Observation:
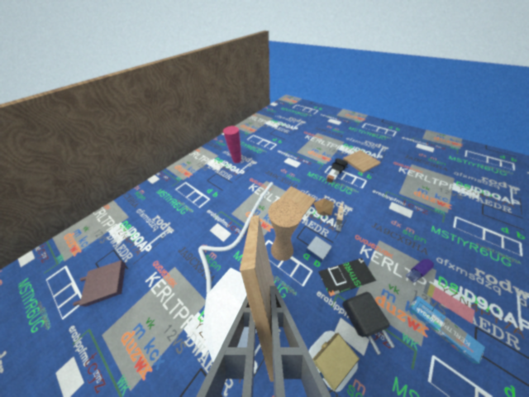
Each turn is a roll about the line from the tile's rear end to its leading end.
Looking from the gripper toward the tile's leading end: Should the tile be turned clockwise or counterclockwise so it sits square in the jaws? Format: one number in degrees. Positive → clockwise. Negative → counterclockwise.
12

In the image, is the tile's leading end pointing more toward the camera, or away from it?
Away

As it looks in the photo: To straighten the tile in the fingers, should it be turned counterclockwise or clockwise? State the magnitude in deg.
Clockwise, 12 degrees
